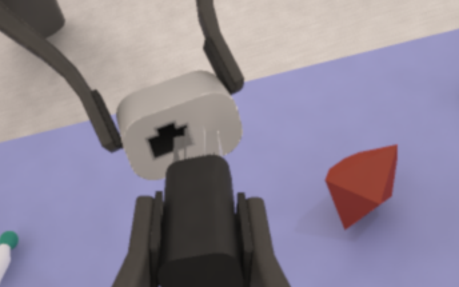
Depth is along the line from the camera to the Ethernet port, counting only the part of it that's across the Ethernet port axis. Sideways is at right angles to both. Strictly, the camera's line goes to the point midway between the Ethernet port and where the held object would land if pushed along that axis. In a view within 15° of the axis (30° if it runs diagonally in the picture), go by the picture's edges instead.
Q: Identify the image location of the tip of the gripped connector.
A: (198, 143)
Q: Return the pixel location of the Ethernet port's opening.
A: (170, 141)
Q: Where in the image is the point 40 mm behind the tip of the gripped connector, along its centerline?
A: (200, 248)
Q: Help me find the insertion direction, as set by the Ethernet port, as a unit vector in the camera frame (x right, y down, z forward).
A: [-0.25, -0.38, 0.89]
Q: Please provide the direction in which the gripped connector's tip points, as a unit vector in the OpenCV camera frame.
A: [-0.01, -0.41, 0.91]
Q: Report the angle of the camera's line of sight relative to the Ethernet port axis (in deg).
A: 32°
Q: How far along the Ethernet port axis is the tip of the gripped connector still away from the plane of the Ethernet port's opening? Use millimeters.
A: 13 mm
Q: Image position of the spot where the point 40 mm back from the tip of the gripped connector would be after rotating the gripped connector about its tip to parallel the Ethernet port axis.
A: (247, 241)
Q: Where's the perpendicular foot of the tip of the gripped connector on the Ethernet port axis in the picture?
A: (180, 165)
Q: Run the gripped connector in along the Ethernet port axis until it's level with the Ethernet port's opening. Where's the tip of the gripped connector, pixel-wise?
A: (187, 121)
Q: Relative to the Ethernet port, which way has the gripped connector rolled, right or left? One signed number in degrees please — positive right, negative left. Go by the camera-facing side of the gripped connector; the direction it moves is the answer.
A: +3
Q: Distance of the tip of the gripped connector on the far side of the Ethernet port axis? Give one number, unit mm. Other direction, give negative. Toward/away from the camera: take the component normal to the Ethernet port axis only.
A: -4
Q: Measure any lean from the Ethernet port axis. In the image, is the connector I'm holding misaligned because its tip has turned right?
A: Yes
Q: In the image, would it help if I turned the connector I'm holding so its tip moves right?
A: No
